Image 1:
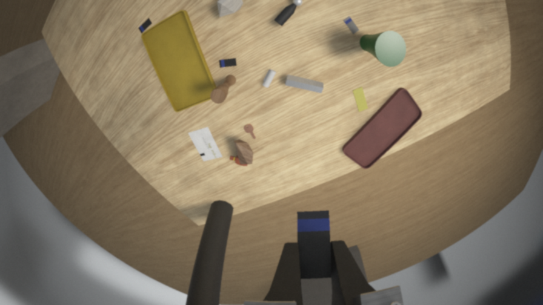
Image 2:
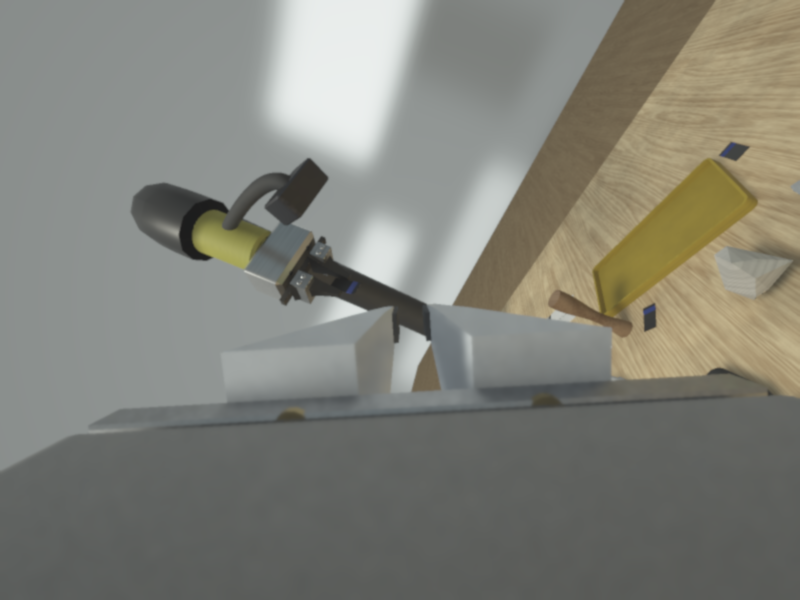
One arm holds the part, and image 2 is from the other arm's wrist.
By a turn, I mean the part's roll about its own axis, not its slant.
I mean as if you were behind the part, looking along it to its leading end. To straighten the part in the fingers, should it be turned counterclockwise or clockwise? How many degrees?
Clockwise, 7.0°
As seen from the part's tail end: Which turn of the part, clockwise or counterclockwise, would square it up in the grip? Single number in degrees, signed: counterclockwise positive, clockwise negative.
-7.0
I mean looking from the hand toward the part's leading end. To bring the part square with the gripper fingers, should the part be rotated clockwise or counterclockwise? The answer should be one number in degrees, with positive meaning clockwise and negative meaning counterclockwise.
+7.0
